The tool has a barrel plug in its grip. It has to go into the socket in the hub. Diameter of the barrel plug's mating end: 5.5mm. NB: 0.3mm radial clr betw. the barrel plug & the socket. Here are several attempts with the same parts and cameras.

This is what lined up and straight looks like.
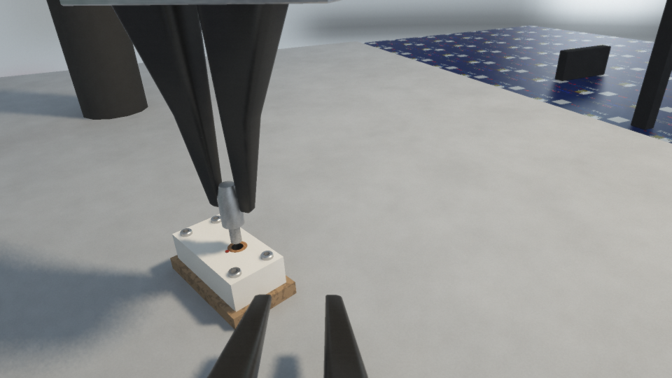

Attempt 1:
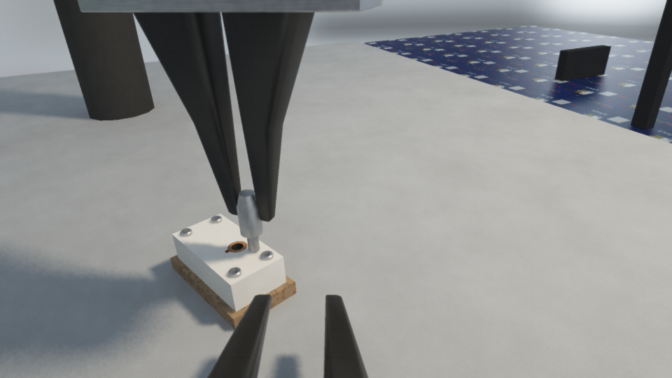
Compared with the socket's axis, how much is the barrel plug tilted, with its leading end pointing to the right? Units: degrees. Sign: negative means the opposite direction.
-0.8
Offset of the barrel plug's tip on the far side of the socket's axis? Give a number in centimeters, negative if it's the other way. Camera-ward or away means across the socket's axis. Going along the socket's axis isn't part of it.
-0.63
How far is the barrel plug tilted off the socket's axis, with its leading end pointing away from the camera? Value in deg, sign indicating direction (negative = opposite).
1.1
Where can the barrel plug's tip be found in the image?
(254, 250)
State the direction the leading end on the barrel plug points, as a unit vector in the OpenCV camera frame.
[0.02, 0.88, 0.47]

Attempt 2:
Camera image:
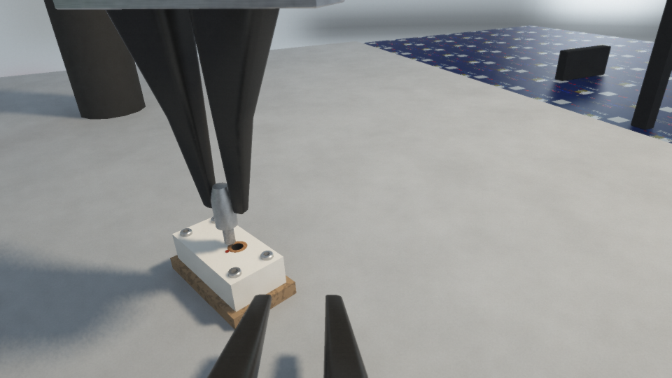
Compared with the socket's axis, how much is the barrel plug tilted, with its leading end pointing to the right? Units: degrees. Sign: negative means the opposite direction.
0.0
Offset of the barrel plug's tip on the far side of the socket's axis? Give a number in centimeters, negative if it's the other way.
0.25
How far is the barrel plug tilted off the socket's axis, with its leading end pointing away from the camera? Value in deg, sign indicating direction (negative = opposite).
0.0
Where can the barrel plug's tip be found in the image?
(230, 243)
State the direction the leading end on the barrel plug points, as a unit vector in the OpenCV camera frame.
[0.04, 0.89, 0.46]

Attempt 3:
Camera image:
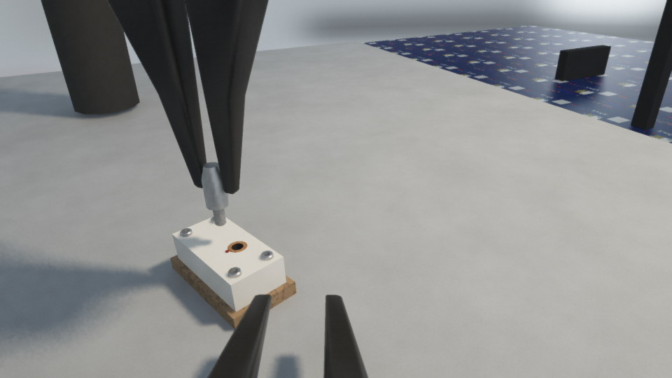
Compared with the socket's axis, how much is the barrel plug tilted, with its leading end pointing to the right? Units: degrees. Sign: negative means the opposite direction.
-1.0
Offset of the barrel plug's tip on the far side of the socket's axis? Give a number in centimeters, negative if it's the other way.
0.65
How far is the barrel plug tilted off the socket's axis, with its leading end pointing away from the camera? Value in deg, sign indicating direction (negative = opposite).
0.0
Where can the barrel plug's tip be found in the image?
(220, 224)
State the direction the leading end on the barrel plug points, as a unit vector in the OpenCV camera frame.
[0.02, 0.89, 0.45]

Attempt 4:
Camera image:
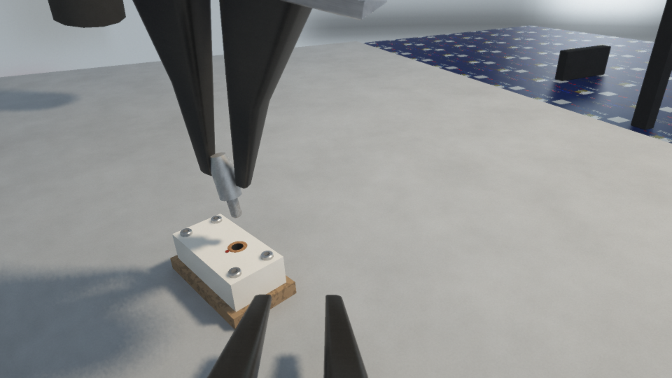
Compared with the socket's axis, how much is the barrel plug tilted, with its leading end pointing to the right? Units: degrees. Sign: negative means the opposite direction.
7.1
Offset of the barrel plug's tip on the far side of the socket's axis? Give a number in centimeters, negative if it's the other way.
0.37
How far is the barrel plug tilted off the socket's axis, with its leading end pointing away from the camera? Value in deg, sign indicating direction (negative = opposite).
-6.4
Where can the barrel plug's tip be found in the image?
(237, 216)
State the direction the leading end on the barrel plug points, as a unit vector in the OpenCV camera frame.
[0.19, 0.90, 0.39]

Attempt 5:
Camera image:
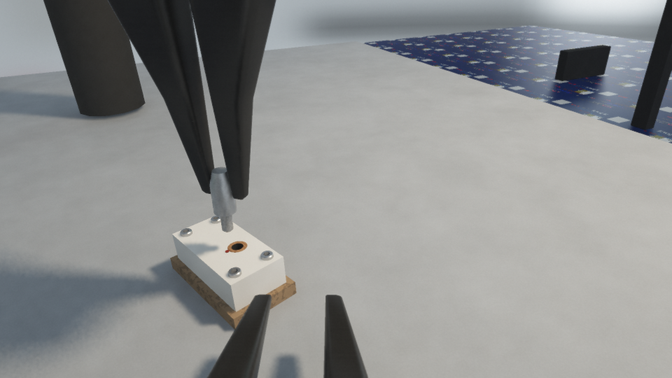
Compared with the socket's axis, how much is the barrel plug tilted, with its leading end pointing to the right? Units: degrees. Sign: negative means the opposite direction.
-2.2
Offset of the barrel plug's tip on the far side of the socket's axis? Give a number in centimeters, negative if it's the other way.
0.00
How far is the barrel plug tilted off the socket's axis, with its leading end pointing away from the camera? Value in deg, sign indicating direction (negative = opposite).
1.7
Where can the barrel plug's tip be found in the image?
(227, 230)
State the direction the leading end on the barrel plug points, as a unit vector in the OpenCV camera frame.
[-0.01, 0.88, 0.47]
